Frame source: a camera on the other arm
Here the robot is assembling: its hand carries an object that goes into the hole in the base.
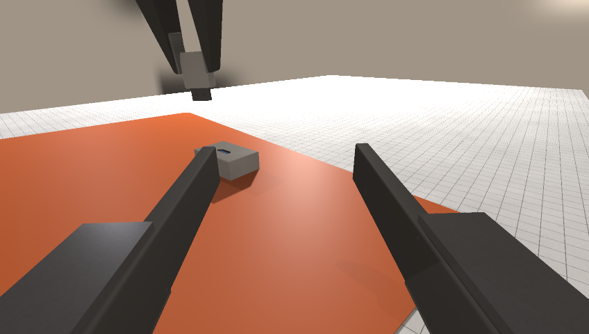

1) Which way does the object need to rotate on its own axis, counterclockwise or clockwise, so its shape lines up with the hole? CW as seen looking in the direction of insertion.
clockwise
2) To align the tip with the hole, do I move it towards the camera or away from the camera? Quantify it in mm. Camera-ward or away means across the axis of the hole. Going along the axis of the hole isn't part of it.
Hard to tell from this view: probably between 2 mm away and 13 mm away. I'd look again from closer, or from another side.
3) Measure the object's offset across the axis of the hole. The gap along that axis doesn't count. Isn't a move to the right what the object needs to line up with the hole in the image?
Yes
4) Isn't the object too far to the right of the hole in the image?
No
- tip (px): [203, 100]
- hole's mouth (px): [224, 151]
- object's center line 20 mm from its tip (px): [197, 71]
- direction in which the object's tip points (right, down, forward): [0.06, 0.93, 0.37]
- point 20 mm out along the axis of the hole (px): [221, 127]
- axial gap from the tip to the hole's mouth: 42 mm
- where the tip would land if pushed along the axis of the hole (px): [210, 155]
